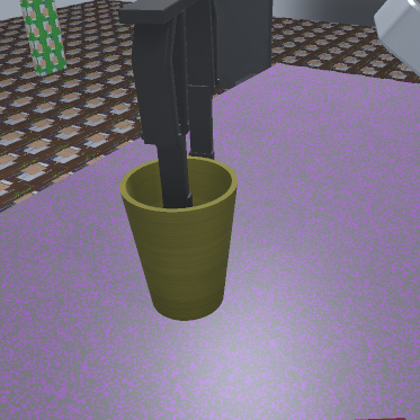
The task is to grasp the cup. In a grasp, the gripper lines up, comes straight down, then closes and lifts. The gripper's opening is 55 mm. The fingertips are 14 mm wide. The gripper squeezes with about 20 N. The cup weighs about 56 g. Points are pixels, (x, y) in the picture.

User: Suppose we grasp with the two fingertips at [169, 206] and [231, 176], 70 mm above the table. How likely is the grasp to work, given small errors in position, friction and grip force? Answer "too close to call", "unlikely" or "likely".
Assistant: likely
